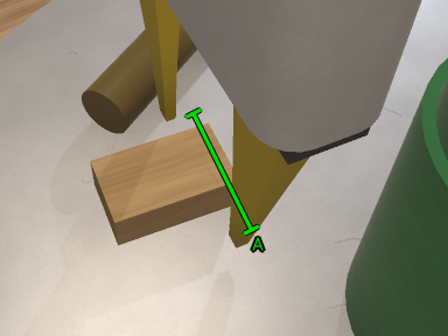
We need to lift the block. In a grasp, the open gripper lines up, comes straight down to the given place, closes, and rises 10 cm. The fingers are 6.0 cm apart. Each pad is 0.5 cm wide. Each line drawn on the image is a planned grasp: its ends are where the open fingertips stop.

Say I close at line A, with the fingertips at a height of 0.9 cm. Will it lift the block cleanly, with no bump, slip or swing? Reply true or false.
true
